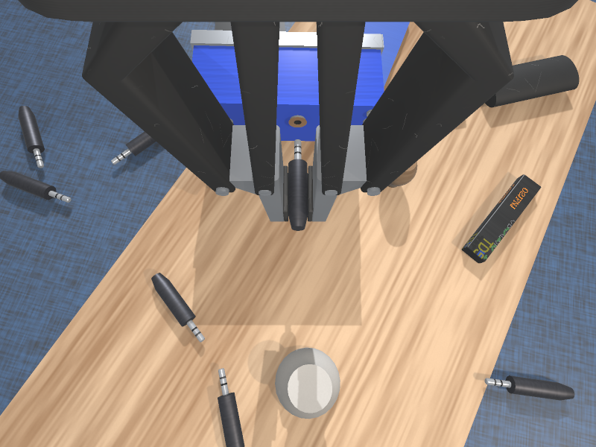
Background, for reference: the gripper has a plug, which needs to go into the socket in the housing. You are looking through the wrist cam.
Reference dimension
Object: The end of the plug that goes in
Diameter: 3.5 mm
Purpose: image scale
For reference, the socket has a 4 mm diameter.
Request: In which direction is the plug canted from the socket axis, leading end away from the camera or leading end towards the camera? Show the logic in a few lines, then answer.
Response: Leading end at (297, 140)
30 mm back along its center line: (298, 193)
If it were straight, that would be at (297, 195)
The difference has a component of 2.1 px towards the camera
At about 0.76 px/mm, that's 2.1 / 0.76 = 2.8 mm
Its rear end leans asin(2.8 / 30) = 5° that way, so its leading end points away from the camera
=> Away
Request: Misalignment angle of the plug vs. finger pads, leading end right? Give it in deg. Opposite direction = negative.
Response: 0
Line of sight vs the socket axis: 57 degrees
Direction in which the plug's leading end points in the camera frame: [0.00, -0.93, 0.37]
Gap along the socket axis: 10.5 mm
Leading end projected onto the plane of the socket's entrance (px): (297, 122)
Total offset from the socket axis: 0.2 mm
